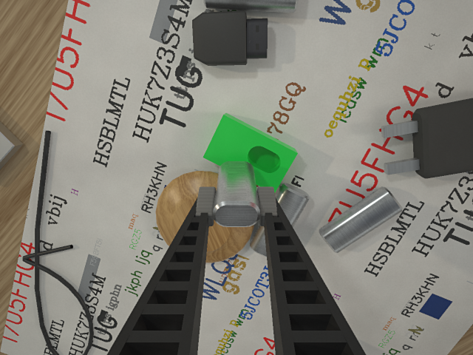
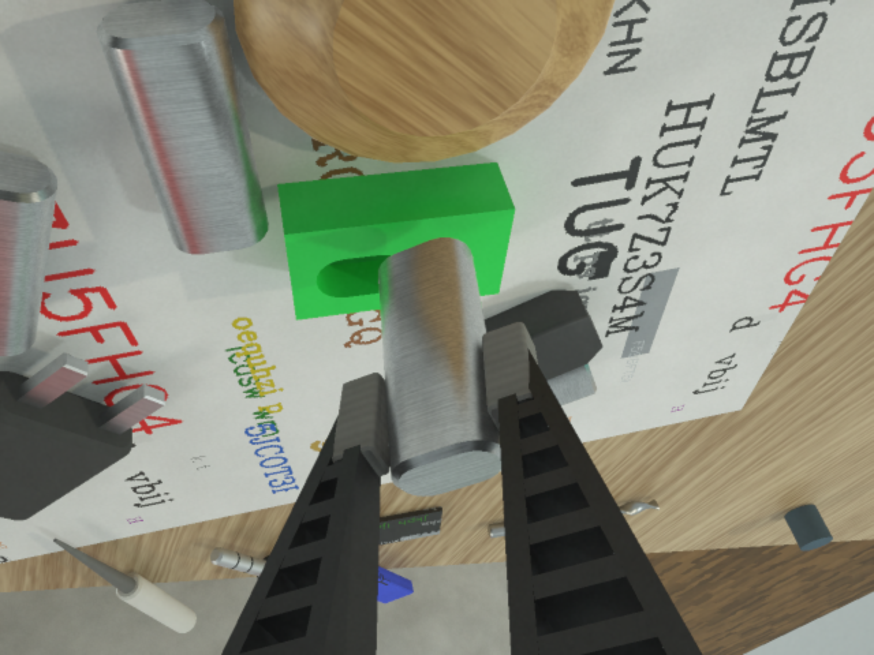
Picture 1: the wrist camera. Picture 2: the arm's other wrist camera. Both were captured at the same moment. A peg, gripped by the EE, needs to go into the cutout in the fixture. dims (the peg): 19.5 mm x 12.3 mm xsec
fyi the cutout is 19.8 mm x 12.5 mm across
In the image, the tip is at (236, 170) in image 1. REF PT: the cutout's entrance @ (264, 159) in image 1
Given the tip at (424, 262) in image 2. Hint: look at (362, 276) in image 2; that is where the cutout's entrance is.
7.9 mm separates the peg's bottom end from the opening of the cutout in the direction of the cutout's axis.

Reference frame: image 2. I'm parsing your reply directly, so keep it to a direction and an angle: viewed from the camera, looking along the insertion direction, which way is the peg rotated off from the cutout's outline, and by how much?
counterclockwise 26°
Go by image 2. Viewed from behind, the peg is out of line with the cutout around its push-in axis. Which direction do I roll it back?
Clockwise
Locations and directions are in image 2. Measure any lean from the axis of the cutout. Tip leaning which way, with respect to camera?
Away from the camera.
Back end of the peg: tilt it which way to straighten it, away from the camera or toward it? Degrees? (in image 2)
Away from the camera, 5°
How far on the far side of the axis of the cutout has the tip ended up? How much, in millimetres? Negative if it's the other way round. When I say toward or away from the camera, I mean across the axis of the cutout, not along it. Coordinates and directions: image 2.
-9.1
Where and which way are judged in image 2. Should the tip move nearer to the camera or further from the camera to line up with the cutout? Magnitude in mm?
further, 9.1 mm
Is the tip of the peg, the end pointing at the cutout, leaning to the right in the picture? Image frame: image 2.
Yes
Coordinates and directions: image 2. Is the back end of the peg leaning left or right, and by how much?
Left, 6°
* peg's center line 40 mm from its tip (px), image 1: (236, 205)
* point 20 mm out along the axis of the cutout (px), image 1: (264, 168)
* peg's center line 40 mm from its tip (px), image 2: (445, 430)
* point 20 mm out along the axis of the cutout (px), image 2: (377, 351)
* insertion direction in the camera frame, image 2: [-0.21, -0.79, 0.58]
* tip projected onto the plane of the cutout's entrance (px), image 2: (417, 234)
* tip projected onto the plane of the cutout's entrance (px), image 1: (237, 167)
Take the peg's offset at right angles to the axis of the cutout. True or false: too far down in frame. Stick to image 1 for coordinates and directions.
True
